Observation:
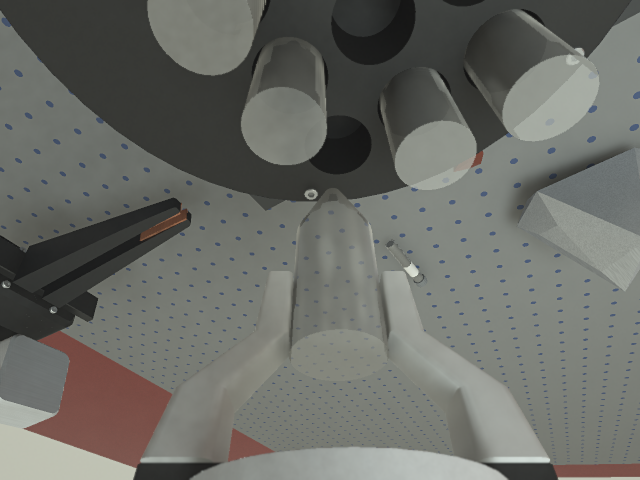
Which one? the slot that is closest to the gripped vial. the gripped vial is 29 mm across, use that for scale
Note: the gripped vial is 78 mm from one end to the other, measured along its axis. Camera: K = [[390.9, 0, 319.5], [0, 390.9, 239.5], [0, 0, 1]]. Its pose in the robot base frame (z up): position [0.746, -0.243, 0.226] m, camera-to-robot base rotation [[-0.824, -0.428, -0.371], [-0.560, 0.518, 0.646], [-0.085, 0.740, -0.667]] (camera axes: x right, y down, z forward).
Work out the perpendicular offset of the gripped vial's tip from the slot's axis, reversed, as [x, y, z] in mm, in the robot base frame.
[0.6, -6.7, -0.6]

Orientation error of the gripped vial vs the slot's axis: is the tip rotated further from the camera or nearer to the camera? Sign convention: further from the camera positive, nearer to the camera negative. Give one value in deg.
1

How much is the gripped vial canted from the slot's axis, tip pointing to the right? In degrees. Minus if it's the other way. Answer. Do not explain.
0

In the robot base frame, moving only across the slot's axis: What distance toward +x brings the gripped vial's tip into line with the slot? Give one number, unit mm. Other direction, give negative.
0.6

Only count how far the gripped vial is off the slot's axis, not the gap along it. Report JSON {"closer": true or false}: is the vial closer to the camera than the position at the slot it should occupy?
{"closer": false}

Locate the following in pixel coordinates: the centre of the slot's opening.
(338, 146)

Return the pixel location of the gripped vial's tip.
(332, 194)

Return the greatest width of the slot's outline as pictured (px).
67

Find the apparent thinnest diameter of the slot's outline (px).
59

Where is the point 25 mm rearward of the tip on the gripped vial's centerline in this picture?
(334, 234)

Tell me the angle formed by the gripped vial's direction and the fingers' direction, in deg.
0

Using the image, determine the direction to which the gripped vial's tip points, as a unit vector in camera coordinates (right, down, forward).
[0.00, -0.69, 0.72]

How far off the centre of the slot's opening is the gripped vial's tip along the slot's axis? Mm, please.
29.4 mm

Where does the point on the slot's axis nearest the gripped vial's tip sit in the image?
(340, 183)

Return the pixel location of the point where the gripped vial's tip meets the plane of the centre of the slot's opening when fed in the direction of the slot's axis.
(330, 157)

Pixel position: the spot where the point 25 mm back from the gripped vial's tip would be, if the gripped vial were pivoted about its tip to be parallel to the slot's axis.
(334, 234)
